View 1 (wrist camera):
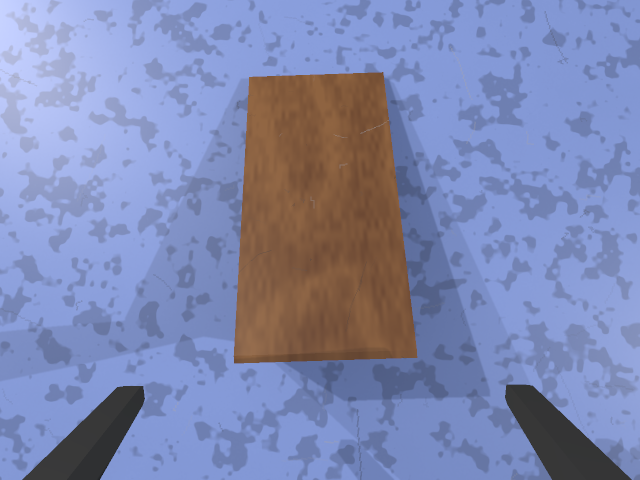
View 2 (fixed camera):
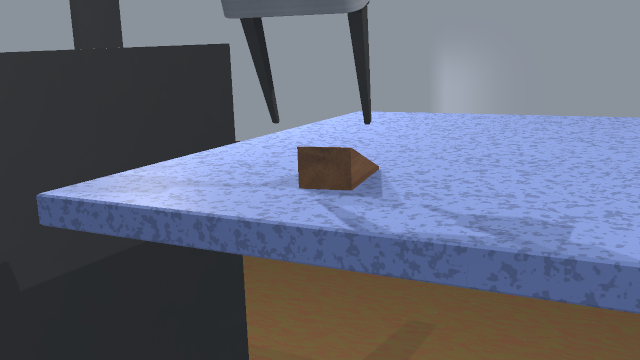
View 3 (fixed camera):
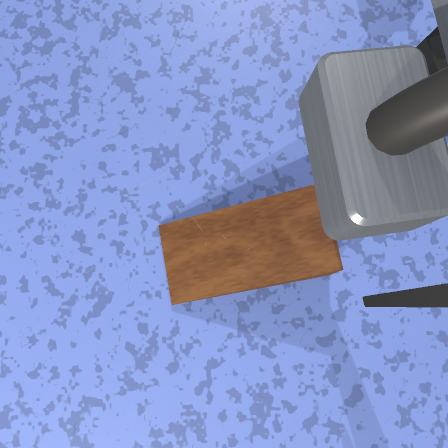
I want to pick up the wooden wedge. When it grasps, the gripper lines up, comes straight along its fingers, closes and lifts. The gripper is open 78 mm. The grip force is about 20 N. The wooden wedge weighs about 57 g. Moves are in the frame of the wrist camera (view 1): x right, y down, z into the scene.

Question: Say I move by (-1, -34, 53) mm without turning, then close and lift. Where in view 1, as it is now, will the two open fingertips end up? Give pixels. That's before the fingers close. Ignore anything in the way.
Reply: (201, 237) and (435, 236)

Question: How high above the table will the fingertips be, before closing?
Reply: 9 mm

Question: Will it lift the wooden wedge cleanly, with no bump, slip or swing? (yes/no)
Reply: yes

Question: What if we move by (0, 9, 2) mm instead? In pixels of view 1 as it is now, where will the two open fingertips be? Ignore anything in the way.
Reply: (147, 428) and (502, 427)

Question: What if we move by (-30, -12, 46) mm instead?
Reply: (105, 306) and (350, 304)
